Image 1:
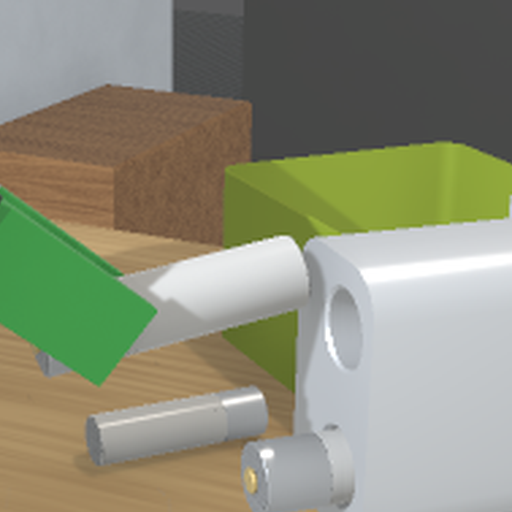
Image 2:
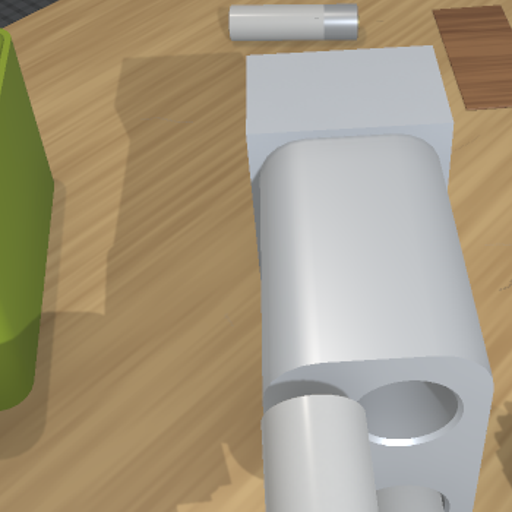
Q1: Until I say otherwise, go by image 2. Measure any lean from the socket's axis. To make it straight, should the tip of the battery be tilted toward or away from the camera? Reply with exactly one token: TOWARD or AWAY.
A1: AWAY
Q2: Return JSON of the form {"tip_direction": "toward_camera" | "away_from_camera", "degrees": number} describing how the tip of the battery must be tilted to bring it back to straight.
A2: {"tip_direction": "away_from_camera", "degrees": 8}
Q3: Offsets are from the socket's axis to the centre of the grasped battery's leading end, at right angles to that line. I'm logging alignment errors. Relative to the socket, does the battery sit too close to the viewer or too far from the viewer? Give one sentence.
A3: It sits too close to the viewer.
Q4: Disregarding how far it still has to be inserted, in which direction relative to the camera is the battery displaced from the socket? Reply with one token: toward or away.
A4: toward
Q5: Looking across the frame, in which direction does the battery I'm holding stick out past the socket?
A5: To the left.
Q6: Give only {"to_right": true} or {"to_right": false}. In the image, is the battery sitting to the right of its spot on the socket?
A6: {"to_right": false}
